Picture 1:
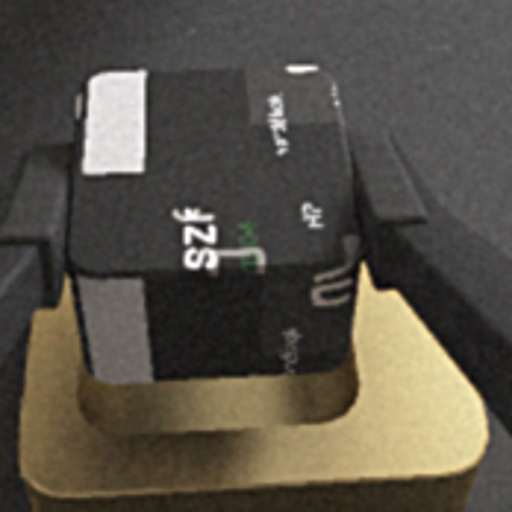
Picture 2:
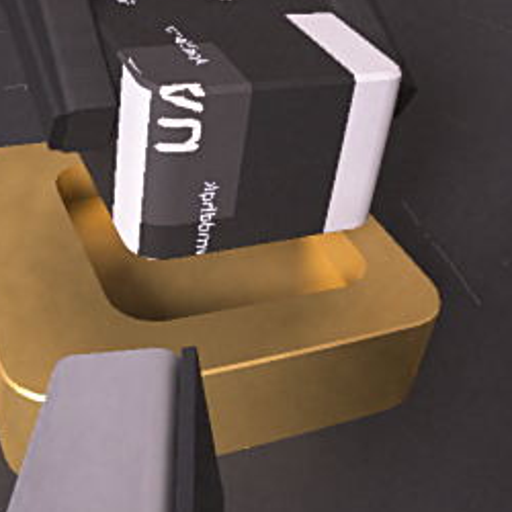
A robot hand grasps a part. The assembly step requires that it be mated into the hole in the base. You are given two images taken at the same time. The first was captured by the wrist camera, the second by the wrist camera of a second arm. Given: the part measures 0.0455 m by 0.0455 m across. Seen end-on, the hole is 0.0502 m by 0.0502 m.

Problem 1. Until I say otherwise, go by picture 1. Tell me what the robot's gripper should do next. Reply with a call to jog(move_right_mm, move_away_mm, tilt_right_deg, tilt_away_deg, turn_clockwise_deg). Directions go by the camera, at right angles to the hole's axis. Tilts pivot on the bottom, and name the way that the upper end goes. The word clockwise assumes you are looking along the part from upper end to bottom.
jog(0.1, -0.5, 0, 0, 0)

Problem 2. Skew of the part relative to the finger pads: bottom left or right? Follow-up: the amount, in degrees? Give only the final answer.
left, 1°
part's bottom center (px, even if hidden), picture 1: (214, 271)
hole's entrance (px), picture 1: (215, 307)
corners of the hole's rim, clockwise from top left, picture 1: (89, 212), (331, 201), (366, 421), (73, 437)
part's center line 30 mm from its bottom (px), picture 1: (211, 160)
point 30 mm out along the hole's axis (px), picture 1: (212, 205)
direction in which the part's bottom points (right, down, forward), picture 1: [0.00, 0.73, 0.68]
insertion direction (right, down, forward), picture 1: [0.00, 0.73, 0.68]
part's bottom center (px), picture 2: (213, 175)
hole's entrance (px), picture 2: (205, 220)
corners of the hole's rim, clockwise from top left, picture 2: (47, 167), (265, 142), (381, 278), (120, 329)
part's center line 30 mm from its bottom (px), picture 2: (232, 25)
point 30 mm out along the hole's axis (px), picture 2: (224, 80)
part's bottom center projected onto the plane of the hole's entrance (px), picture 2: (206, 222)
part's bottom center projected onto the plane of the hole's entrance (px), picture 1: (215, 305)

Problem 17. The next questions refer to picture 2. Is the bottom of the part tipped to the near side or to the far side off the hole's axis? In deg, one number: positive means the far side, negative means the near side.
0
